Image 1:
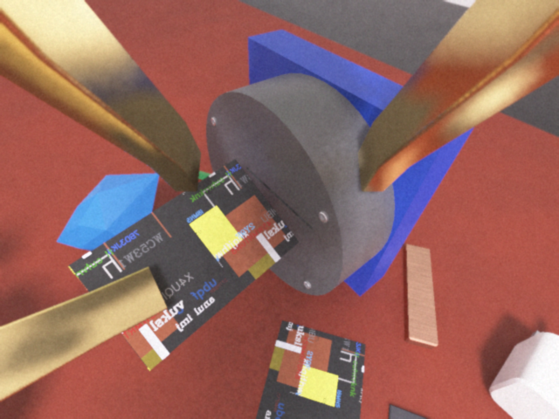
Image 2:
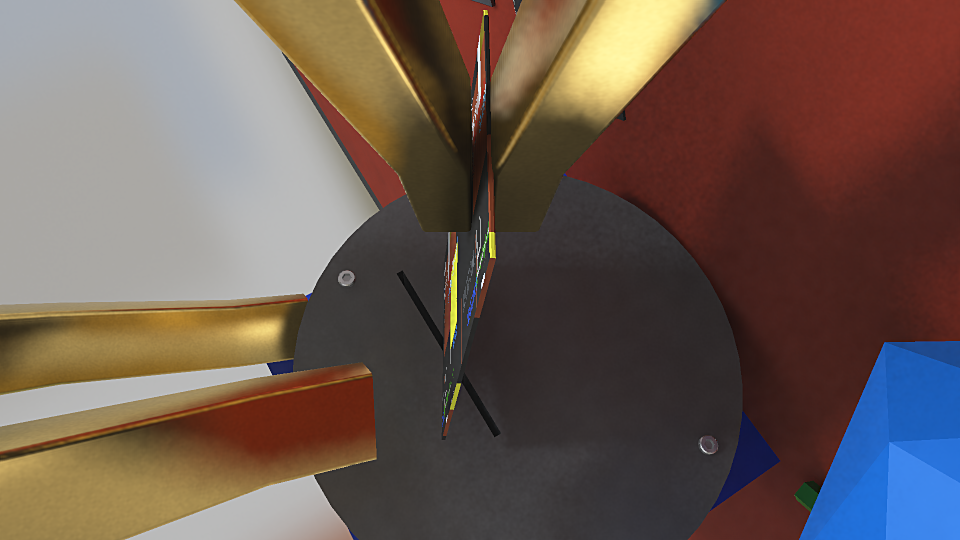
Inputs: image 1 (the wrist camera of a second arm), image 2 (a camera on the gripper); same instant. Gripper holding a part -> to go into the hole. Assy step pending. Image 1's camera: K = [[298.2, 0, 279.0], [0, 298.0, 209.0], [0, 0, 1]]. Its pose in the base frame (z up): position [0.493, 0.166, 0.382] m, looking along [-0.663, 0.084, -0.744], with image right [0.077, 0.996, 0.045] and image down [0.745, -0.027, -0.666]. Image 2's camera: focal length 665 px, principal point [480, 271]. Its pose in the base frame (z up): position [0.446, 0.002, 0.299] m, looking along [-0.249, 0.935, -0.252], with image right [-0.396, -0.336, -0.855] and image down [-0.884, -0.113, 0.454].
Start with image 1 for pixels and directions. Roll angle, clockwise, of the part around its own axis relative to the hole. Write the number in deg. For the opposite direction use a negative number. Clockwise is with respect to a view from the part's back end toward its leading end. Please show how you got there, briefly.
Across its leading end, its midline runs from [236, 161] to [297, 240]
Matched to the hole, that would run from [236, 175] to [302, 230]
So it's rolled about 31° clockwise
Answer: +31
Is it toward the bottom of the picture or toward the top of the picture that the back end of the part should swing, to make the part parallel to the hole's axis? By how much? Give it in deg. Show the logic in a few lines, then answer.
Leading end at [267, 200]
50 mm back along its center line: [184, 262]
If it were straight, that would be at [176, 249]
The difference has a component of 14.9 px toward the bottom of the picture
At about 2.24 px/mm, that's 14.9 / 2.24 = 6.7 mm
Its back end leans asin(6.7 / 50) = 8° that way, so its leading end points toward the top of the picture
Answer: up, 8 degrees
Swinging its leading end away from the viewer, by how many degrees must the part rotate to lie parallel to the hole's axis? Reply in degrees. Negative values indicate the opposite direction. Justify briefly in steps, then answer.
If it were straight, the part would be seen about 65° from end-on
It's seen about 69° from end-on
Its back end leans 69 - 65 = 4° away from the viewer, so its leading end points toward the viewer
Answer: +4
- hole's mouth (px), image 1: [276, 195]
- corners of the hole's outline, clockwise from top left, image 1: [246, 166], [312, 226], [311, 229], [246, 169]
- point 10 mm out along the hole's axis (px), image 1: [261, 203]
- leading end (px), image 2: [444, 342]
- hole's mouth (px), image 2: [446, 349]
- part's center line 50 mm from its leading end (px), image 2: [465, 240]
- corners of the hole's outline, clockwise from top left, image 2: [396, 274], [403, 271], [500, 432], [494, 436]
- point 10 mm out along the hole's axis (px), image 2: [446, 338]
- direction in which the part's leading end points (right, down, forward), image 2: [-0.13, 0.52, 0.85]
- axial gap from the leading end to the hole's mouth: 6.4 mm
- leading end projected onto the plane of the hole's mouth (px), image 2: [444, 349]
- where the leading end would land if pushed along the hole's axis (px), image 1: [276, 195]
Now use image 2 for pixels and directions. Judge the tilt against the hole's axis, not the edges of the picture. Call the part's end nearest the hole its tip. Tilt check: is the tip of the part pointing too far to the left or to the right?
left
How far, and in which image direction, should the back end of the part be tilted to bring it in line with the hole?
5° to the left
